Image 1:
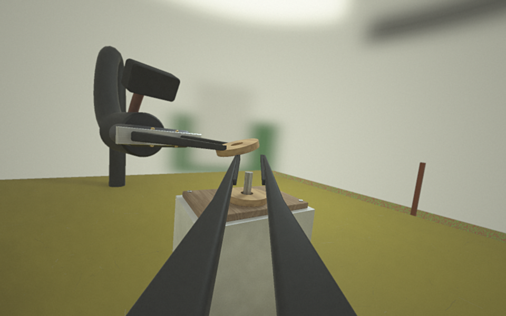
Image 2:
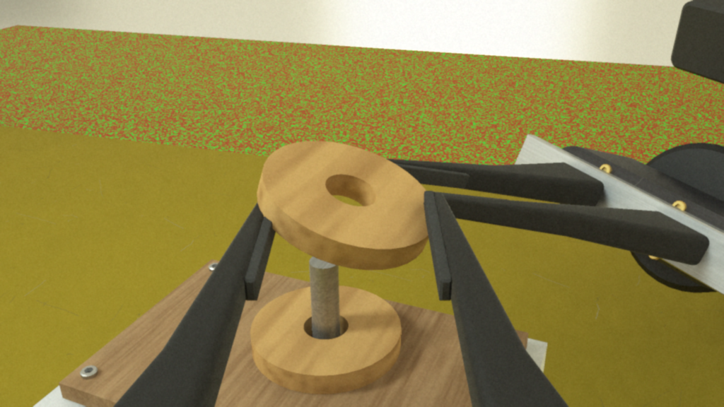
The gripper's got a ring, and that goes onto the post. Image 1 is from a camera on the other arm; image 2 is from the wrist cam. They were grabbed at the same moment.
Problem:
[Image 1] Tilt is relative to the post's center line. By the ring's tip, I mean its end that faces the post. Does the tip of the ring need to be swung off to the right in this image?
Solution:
No.

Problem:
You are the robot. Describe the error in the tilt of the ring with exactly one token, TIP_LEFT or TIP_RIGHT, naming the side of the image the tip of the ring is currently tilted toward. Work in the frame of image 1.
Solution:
TIP_RIGHT

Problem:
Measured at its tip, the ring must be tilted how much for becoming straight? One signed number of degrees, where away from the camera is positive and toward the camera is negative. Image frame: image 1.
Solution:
-9°

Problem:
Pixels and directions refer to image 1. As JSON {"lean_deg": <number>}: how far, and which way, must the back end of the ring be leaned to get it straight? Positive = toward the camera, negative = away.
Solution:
{"lean_deg": -9}

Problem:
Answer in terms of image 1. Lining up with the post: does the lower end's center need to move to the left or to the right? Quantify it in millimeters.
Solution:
Right, 12 mm

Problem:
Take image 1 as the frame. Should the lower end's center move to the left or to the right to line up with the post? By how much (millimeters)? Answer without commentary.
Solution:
Right, 12 mm

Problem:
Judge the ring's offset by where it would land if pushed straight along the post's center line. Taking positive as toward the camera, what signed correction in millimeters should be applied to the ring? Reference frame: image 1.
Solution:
+2 mm

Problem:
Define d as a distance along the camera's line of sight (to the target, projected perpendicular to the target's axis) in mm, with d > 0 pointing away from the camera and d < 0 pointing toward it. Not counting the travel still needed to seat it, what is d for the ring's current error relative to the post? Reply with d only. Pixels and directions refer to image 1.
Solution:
2
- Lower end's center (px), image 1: (238, 150)
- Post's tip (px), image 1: (249, 172)
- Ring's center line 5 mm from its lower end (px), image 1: (237, 145)
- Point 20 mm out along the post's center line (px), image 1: (251, 151)
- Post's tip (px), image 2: (323, 261)
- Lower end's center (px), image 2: (343, 211)
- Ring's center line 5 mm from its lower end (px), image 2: (349, 194)
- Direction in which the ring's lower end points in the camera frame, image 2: [-0.29, 0.79, 0.54]
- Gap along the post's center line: 20 mm
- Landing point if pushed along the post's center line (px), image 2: (345, 283)
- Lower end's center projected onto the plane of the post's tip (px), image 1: (236, 170)

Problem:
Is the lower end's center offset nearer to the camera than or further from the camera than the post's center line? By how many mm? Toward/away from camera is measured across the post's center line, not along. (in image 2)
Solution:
Nearer, 11 mm
